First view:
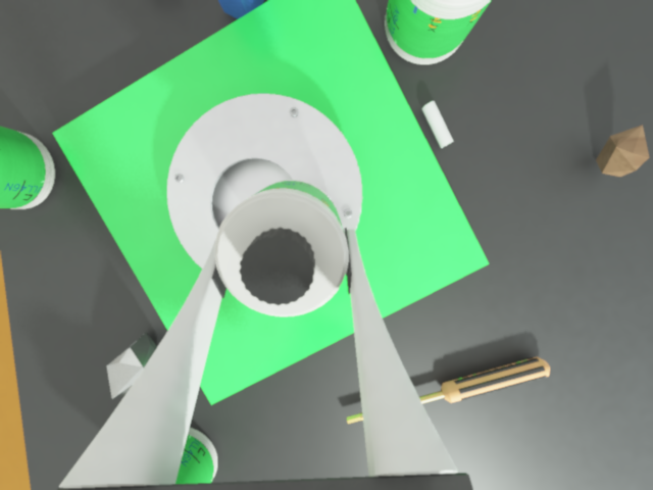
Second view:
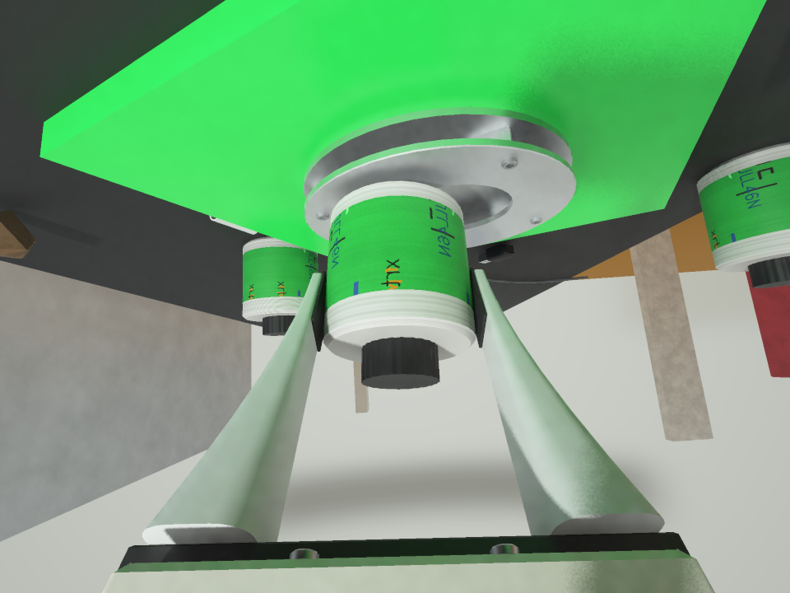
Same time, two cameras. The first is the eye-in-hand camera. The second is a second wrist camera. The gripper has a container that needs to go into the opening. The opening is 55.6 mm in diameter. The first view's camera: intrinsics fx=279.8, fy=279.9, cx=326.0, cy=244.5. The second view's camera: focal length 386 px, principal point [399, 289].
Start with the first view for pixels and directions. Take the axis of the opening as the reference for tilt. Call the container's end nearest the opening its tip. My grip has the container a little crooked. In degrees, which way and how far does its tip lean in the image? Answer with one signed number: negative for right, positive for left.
3°
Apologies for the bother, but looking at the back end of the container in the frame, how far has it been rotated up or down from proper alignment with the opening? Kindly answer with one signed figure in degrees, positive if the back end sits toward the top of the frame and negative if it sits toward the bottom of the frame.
-14°
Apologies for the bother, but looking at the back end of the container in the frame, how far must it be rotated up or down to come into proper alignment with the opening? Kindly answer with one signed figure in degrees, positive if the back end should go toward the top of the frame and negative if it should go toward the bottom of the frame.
+14°
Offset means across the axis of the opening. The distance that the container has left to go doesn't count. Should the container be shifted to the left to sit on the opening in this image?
Yes
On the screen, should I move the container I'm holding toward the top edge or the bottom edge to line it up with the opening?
top
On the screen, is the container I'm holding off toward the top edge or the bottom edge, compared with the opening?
bottom
